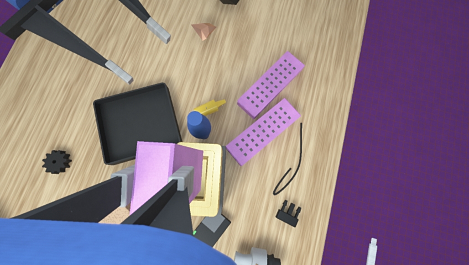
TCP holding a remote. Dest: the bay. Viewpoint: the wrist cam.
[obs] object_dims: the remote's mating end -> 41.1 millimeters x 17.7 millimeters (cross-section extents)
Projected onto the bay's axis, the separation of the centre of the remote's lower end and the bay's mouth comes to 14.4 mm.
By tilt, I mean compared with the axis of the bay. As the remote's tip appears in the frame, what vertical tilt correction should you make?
Tip tilted down
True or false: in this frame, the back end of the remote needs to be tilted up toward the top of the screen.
True
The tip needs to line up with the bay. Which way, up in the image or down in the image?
Down
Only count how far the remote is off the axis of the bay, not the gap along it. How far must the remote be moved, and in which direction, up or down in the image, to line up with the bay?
8.2 mm down
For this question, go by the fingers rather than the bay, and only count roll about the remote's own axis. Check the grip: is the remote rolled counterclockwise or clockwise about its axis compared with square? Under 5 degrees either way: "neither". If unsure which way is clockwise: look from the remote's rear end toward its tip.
neither
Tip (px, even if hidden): (193, 169)
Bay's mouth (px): (195, 177)
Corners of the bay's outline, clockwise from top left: (187, 156), (206, 157), (203, 199), (183, 198)
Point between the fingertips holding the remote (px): (164, 177)
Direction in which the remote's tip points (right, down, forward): [-0.03, 0.11, 0.99]
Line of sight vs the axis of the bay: 8 degrees
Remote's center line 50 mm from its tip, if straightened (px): (184, 167)
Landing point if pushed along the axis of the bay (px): (195, 170)
